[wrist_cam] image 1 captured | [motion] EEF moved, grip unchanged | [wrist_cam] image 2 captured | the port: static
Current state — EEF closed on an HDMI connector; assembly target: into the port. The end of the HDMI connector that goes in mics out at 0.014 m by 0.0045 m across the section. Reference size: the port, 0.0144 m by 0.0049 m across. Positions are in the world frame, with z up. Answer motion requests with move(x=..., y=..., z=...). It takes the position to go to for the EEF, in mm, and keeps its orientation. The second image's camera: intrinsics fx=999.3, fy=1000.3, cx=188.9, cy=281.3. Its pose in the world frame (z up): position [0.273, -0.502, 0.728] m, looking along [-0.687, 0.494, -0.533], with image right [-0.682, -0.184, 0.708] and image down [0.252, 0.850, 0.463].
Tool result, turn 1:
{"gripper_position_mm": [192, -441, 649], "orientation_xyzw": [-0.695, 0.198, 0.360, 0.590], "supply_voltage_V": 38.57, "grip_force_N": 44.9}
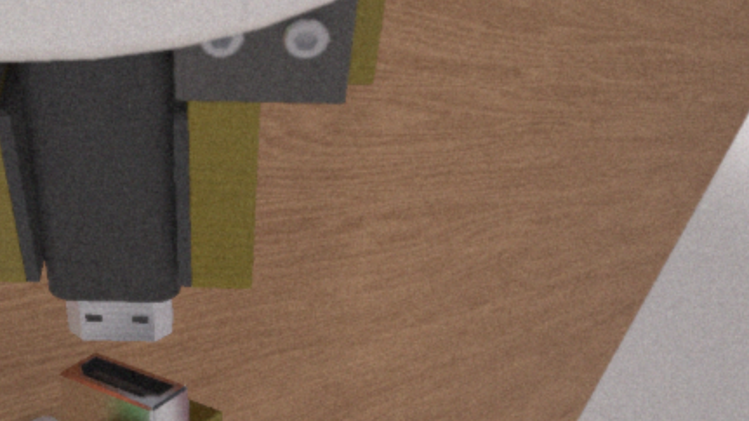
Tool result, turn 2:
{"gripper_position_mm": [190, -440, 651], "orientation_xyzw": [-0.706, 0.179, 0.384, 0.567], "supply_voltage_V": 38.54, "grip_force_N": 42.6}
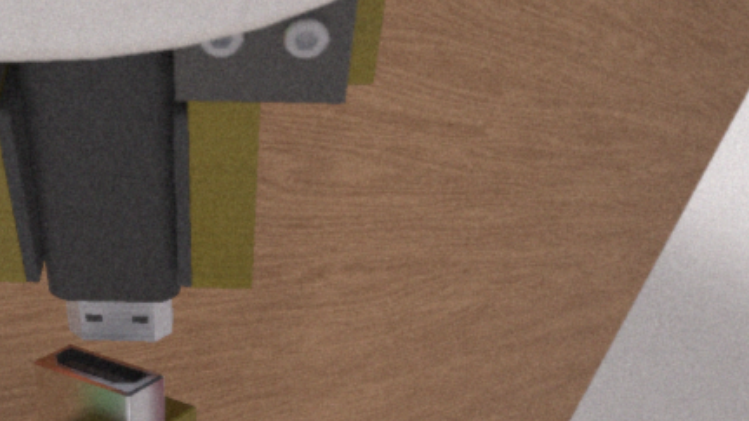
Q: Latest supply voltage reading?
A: 38.54 V
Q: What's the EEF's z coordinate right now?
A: 651 mm
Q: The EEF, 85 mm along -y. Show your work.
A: Now at [190, -440, 651]
Move by [0, -85, 0]
x: 190 + 0 = 190
y: -440 - 85 = -525
z: 651 + 0 = 651
Answer: move(x=190, y=-525, z=651)
